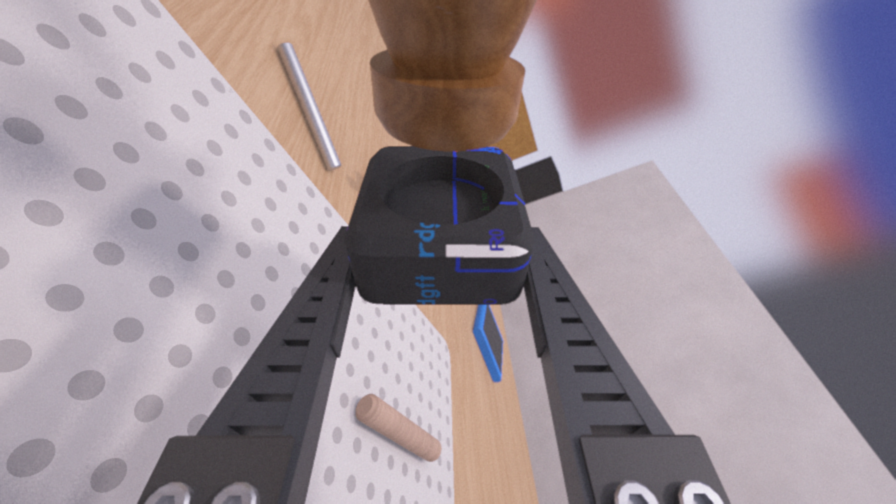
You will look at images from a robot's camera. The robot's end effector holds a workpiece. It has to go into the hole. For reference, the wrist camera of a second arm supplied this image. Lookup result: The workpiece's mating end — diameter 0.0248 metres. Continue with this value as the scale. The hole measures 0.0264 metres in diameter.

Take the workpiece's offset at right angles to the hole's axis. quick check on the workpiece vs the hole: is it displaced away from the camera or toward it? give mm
toward the camera, 2 mm

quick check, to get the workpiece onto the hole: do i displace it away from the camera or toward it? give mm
away from the camera, 2 mm

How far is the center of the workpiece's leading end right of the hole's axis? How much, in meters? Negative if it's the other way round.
0.001

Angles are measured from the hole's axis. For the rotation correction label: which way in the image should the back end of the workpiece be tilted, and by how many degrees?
Left, 2°
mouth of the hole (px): [442, 185]
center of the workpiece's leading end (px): [445, 122]
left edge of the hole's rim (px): [380, 185]
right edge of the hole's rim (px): [503, 186]
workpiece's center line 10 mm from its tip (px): [448, 60]
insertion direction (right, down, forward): [-0.01, 0.72, 0.69]
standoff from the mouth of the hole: 0.015 m
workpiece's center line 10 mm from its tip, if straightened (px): [446, 60]
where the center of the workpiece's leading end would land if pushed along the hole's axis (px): [445, 191]
